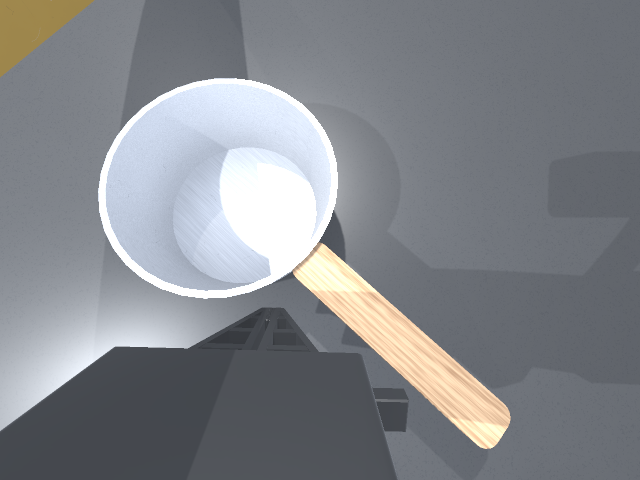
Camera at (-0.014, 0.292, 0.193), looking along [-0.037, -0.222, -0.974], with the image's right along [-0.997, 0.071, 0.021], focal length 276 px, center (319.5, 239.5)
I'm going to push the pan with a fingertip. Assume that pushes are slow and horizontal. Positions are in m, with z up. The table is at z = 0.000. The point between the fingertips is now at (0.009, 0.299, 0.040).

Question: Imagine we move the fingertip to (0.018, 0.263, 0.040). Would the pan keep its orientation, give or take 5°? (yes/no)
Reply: yes
